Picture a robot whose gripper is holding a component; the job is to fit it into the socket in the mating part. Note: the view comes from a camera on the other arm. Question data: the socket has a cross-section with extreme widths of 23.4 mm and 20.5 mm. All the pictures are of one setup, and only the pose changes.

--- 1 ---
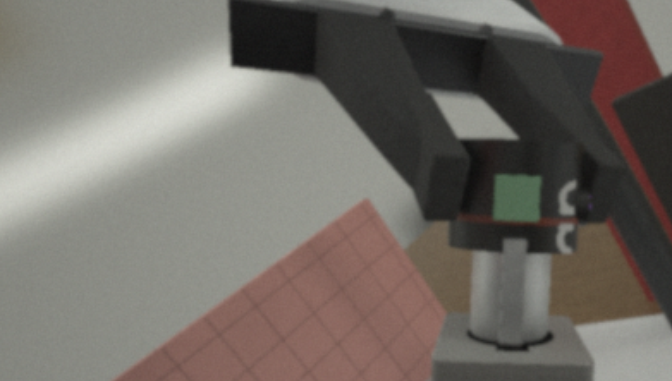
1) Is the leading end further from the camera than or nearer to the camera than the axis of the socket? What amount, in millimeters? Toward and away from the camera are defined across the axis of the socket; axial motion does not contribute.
further, 0.7 mm

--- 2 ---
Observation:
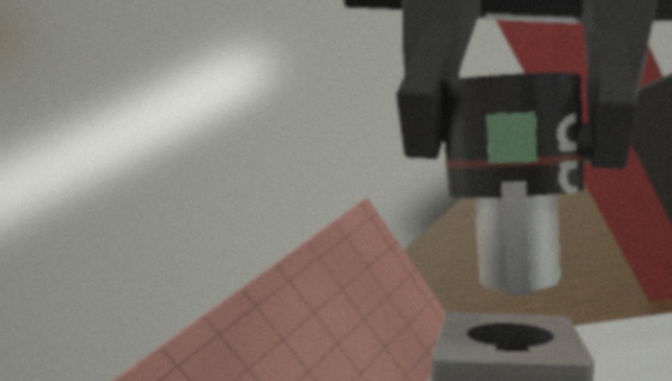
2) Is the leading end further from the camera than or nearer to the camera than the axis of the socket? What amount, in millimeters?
nearer, 3.2 mm

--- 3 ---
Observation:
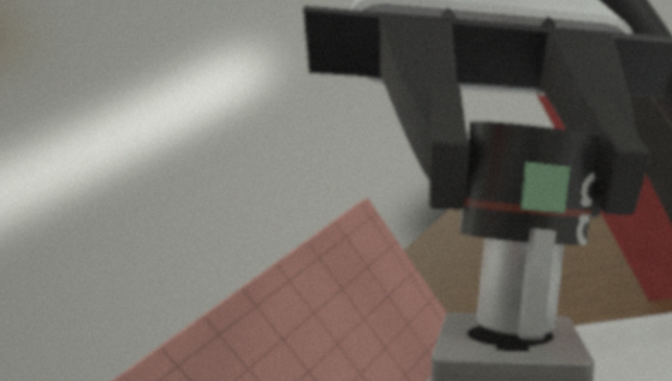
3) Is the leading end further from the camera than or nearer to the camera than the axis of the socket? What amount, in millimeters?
nearer, 1.7 mm
